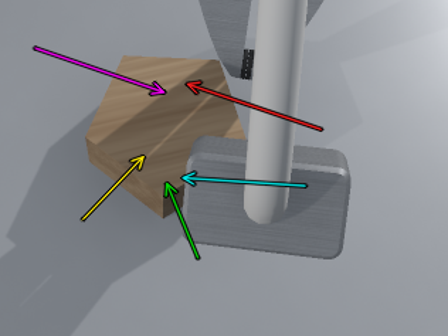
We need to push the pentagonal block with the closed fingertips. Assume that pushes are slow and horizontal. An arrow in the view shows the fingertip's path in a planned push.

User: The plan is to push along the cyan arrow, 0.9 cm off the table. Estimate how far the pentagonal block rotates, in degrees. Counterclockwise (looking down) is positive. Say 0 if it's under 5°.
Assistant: -25
